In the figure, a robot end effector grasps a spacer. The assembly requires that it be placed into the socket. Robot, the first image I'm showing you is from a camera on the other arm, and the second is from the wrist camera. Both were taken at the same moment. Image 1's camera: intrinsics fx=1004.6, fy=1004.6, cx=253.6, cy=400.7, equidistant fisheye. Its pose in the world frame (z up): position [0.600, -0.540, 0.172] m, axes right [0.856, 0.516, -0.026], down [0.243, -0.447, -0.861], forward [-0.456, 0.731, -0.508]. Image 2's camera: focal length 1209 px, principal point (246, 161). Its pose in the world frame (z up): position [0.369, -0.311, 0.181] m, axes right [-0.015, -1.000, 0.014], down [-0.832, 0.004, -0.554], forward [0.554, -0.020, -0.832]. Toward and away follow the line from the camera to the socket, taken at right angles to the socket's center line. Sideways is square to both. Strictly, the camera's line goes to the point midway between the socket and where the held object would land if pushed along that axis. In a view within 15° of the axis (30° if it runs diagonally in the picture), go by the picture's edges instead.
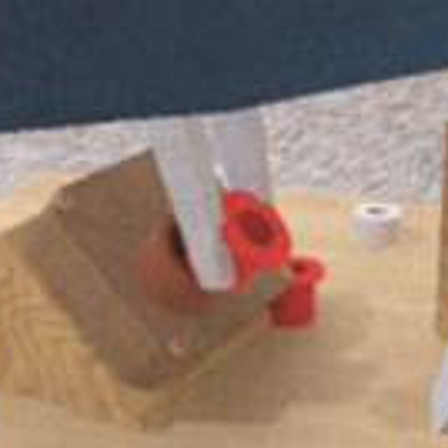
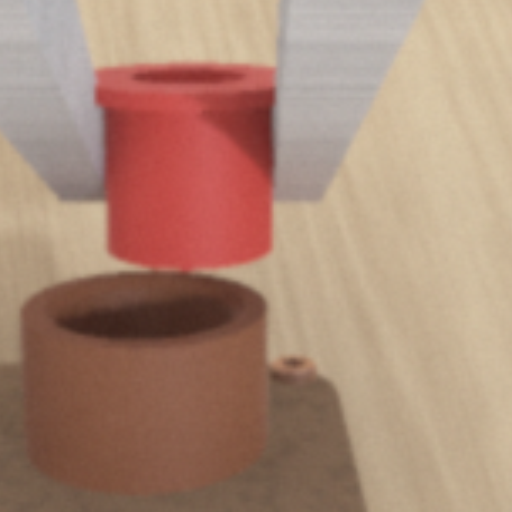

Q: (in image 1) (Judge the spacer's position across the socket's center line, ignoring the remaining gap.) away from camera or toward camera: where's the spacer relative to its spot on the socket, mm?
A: toward camera, 6.1 mm
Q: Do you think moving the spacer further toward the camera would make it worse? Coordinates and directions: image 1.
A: Yes
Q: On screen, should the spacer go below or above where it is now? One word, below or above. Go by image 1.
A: above
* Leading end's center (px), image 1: (215, 265)
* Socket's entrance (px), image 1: (200, 249)
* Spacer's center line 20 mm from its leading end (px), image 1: (253, 228)
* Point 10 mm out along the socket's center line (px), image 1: (218, 231)
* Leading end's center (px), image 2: (190, 246)
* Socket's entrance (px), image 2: (144, 305)
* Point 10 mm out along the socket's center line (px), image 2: (143, 222)
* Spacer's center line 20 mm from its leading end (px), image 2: (188, 83)
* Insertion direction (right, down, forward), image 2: [0.00, 0.98, 0.20]
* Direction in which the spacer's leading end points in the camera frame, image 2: [0.00, 0.98, 0.20]
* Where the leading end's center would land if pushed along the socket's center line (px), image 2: (190, 285)
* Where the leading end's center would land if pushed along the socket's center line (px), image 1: (206, 273)
